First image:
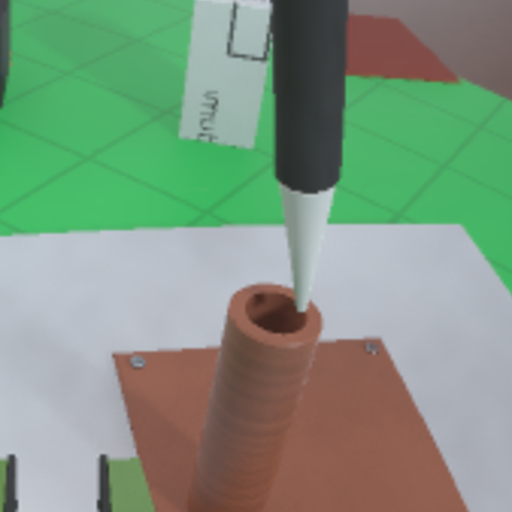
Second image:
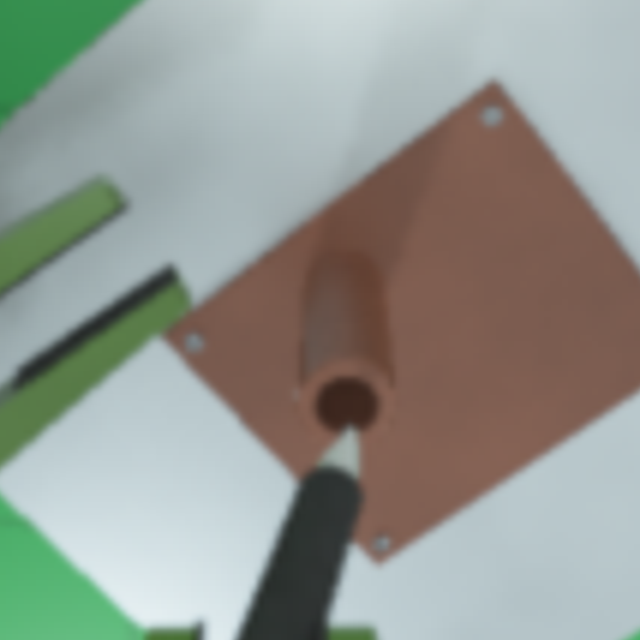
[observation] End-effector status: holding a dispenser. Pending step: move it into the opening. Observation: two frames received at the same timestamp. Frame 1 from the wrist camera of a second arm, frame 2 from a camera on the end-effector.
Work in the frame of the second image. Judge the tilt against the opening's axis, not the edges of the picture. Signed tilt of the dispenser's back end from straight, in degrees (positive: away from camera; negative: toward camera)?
-8°
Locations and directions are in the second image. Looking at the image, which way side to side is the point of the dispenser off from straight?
Right
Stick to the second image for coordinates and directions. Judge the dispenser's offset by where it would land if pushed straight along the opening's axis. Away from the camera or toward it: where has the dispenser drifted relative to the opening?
Away from it
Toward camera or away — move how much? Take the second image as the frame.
4.2 mm toward the camera.
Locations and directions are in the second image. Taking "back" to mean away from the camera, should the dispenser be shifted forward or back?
forward
